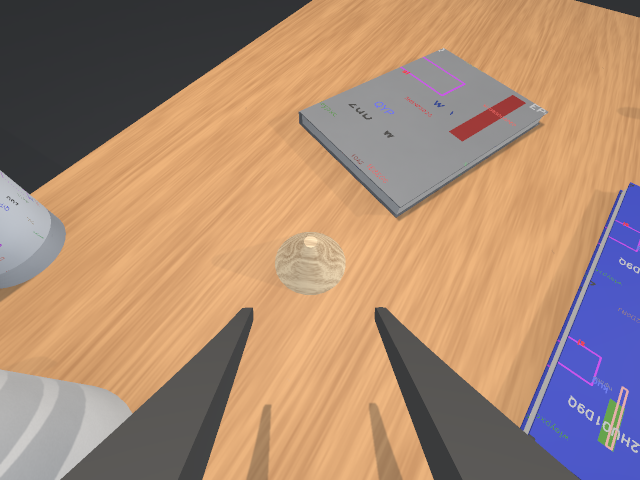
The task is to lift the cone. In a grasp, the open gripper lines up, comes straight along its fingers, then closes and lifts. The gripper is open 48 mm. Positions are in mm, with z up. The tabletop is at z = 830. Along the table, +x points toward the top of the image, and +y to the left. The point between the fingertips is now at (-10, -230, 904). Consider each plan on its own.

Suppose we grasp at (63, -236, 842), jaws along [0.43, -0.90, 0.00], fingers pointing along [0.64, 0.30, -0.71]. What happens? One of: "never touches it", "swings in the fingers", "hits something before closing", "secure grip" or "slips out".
hits something before closing

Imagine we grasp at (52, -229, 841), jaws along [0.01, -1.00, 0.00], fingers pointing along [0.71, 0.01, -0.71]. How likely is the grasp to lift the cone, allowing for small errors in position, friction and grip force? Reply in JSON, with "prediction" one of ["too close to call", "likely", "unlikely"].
{"prediction": "too close to call"}
